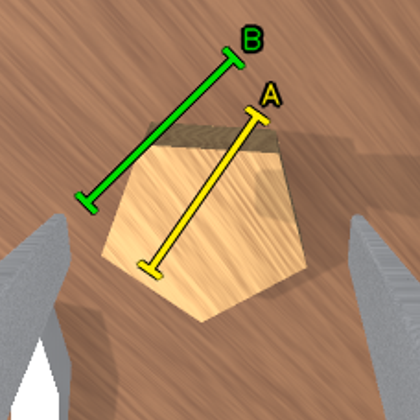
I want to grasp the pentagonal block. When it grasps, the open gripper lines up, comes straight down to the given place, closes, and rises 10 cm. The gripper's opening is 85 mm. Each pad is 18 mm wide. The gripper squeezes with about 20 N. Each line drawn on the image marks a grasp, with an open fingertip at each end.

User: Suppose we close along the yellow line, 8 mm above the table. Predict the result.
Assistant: It's held firmly, and lifts cleanly.
